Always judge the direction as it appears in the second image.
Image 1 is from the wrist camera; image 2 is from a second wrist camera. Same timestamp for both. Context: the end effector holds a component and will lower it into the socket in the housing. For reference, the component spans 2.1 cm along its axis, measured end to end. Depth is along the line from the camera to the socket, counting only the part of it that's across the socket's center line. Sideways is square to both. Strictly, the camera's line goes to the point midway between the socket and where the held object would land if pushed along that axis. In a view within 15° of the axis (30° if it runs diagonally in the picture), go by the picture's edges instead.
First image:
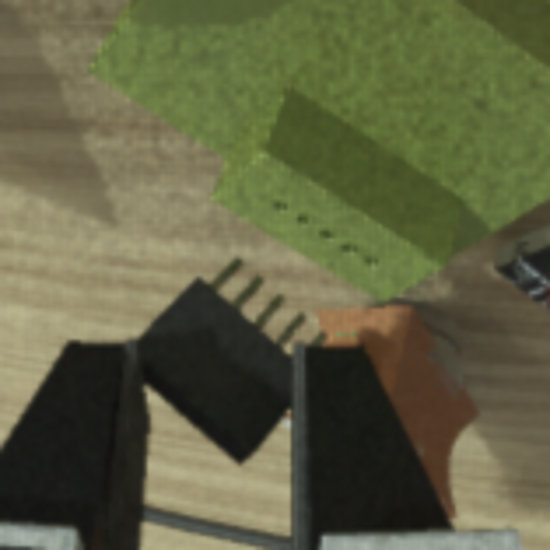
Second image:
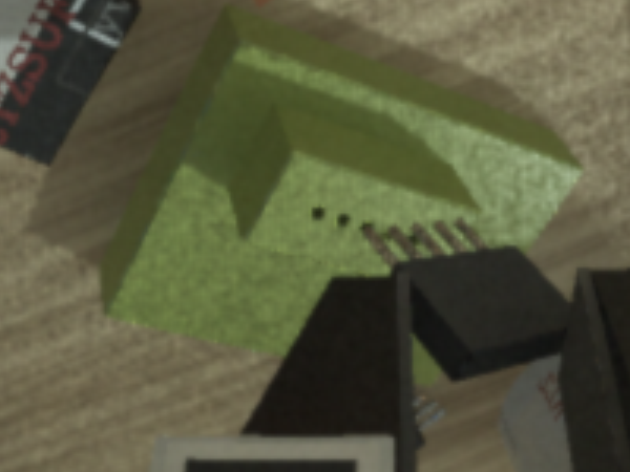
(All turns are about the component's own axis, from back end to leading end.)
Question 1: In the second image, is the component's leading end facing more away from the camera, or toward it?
Away

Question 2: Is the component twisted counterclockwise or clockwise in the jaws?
Clockwise

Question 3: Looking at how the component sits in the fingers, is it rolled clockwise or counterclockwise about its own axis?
Clockwise
